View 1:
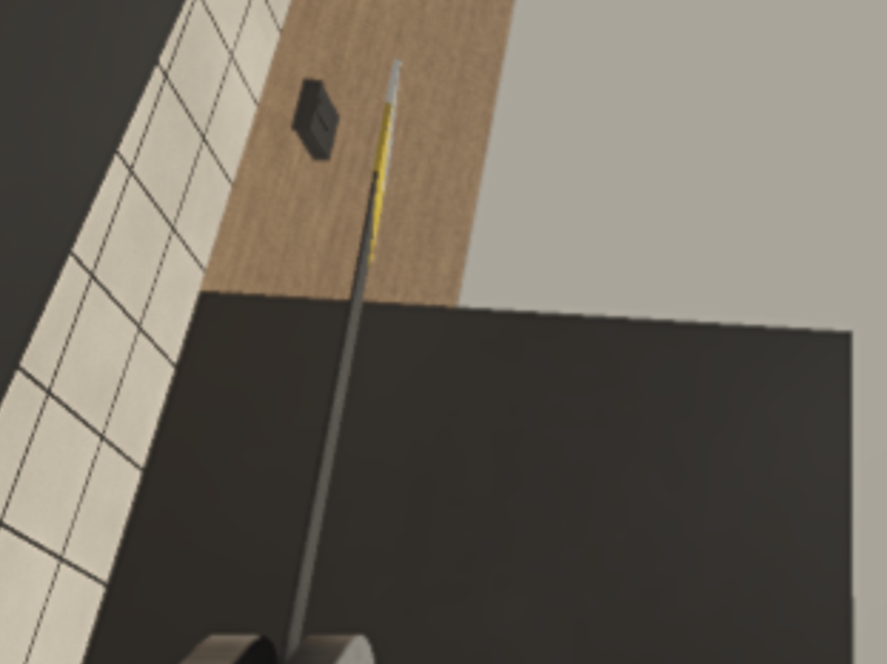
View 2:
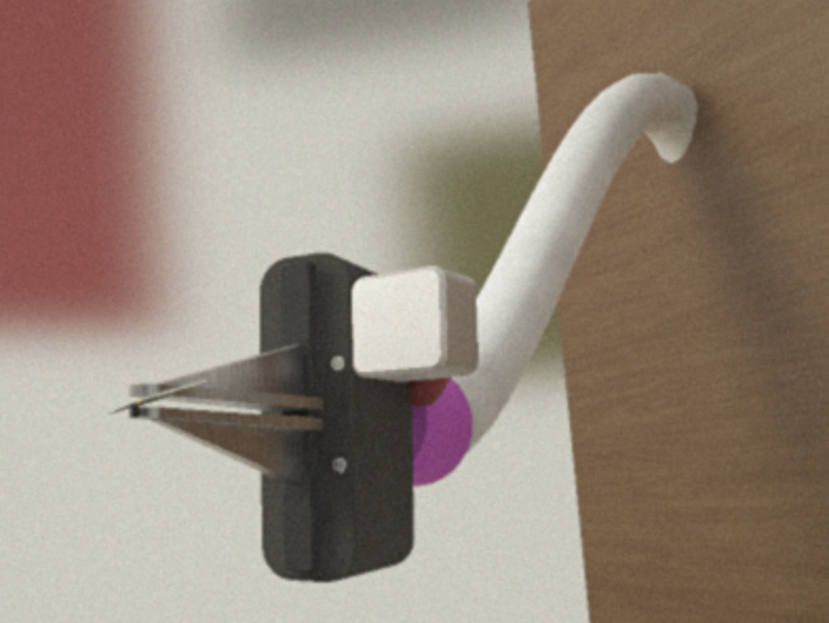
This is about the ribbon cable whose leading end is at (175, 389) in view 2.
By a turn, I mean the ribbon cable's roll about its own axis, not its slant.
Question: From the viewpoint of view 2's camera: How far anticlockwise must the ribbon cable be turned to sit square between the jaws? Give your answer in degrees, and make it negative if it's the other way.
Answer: -16

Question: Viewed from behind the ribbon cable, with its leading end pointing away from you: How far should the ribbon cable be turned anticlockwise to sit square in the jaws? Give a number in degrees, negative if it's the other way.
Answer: 16

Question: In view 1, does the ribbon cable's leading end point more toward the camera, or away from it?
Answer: away

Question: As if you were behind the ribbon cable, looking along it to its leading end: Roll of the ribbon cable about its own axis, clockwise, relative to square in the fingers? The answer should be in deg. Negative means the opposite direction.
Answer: 16
